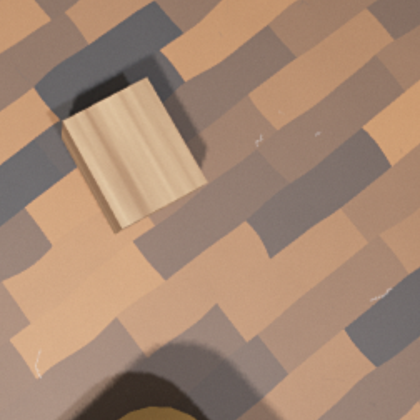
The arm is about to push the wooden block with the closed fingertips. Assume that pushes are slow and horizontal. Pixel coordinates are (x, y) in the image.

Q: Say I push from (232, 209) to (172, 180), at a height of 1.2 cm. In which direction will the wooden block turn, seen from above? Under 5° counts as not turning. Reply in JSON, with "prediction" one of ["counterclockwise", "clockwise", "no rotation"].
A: {"prediction": "no rotation"}
